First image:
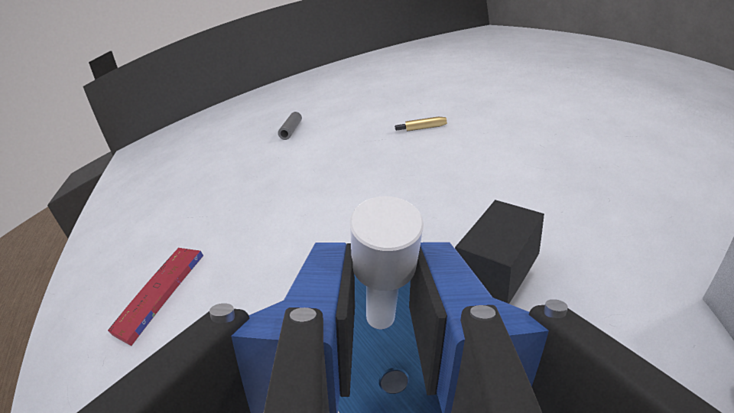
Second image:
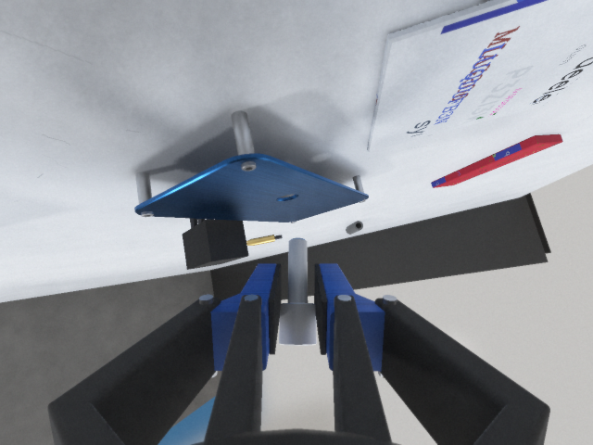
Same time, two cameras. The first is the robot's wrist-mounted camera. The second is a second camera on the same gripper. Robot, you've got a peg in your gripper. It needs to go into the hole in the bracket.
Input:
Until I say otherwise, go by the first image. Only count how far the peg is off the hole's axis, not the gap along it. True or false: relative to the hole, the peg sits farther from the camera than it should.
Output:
True
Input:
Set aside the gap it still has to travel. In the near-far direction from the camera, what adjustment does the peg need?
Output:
Move it nearer the camera.
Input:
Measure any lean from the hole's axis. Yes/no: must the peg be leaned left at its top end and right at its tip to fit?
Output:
yes
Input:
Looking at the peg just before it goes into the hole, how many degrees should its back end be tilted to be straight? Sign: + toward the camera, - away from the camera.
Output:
-13.6°
